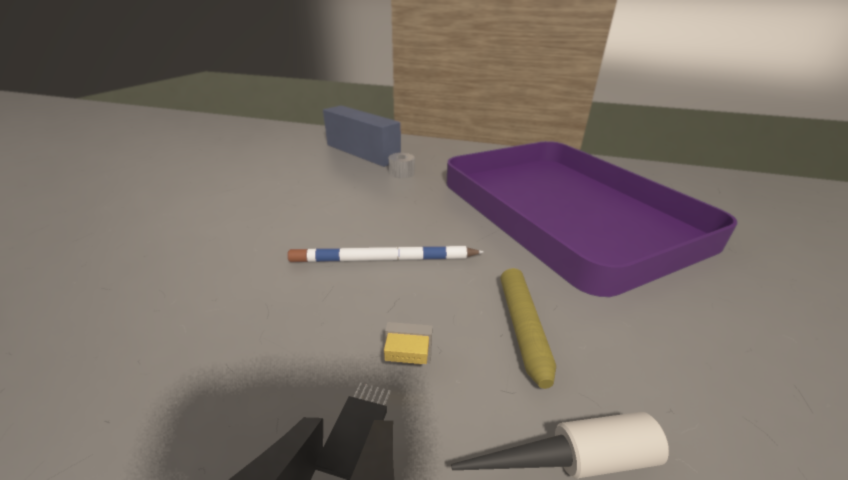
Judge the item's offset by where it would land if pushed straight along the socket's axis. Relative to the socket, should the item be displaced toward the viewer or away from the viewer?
Away from the viewer

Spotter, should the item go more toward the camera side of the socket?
No

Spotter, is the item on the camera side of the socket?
Yes

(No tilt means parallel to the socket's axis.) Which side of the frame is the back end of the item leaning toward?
Left

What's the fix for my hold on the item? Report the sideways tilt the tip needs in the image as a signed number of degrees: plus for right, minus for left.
-10°

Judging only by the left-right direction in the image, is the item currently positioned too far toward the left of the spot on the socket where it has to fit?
Yes
